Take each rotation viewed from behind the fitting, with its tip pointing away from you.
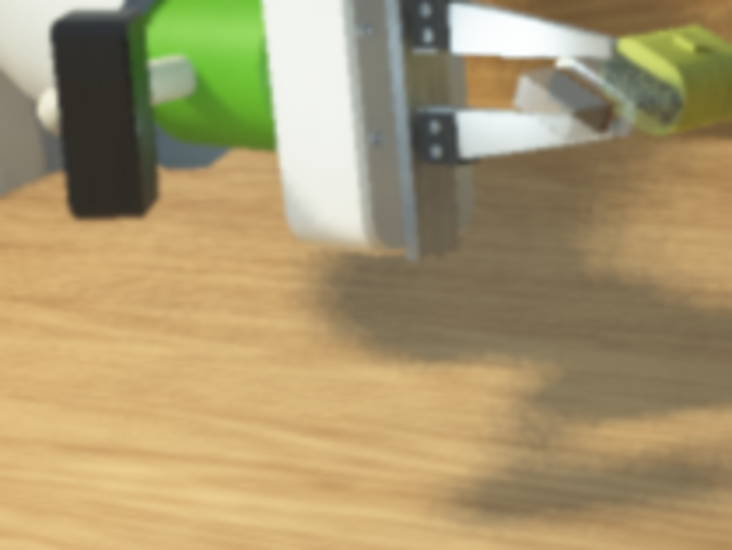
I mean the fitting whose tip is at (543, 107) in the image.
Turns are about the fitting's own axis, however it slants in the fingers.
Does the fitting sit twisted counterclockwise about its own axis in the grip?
Yes
